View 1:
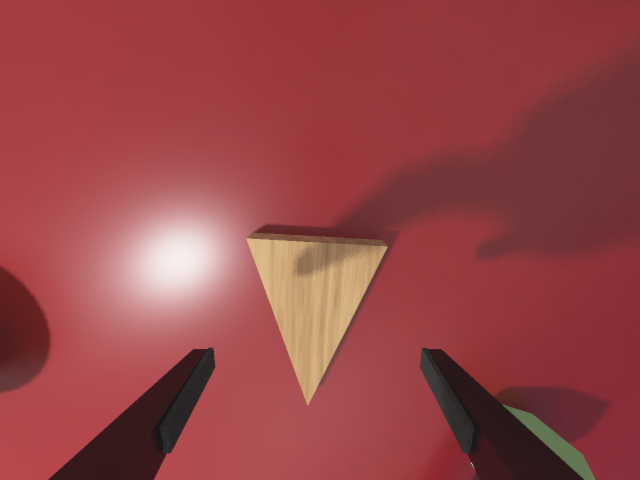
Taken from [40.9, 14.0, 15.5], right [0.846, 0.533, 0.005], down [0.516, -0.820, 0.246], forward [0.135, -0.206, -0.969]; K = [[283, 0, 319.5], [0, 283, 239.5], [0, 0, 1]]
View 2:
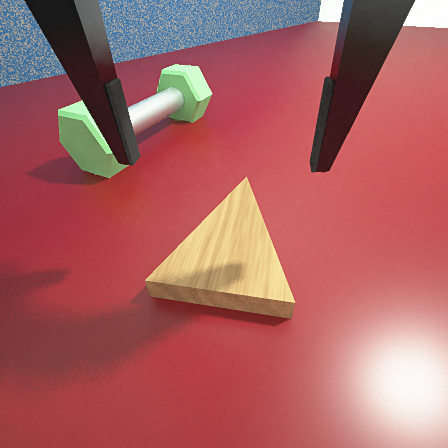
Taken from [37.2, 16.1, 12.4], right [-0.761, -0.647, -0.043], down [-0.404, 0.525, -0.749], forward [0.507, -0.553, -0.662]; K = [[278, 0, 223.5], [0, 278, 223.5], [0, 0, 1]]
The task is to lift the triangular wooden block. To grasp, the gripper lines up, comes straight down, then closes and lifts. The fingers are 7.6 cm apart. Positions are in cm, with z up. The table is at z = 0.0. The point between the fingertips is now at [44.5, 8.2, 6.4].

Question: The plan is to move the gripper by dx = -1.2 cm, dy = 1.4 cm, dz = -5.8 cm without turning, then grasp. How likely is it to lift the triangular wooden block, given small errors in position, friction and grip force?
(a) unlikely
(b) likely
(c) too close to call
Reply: c

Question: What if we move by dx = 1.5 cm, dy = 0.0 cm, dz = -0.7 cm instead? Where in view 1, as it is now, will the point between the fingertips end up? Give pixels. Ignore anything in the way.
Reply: [349, 362]
